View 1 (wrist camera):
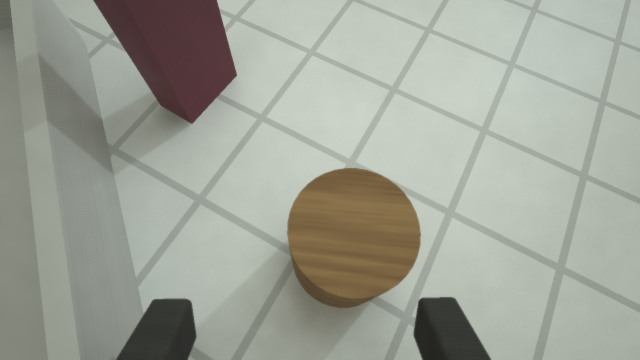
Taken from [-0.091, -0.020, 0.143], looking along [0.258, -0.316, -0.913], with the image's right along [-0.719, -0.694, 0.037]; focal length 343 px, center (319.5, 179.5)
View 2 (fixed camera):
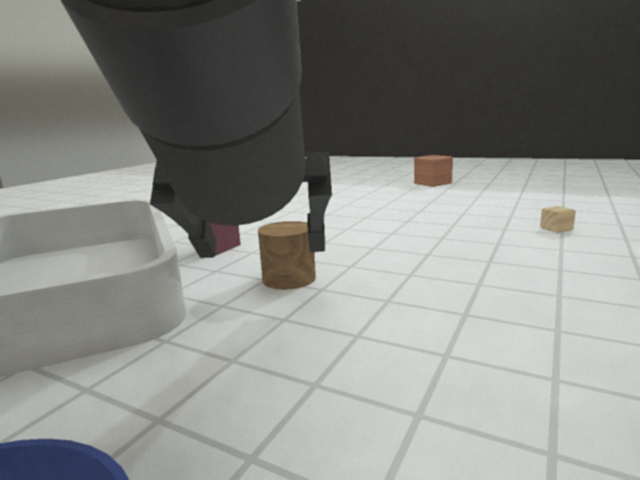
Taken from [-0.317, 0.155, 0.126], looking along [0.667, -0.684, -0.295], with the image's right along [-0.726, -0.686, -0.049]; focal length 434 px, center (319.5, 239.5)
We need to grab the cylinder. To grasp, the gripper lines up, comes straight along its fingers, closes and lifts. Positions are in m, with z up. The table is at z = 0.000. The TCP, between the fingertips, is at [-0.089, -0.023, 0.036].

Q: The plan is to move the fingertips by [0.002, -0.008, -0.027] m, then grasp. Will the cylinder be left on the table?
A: Yes.
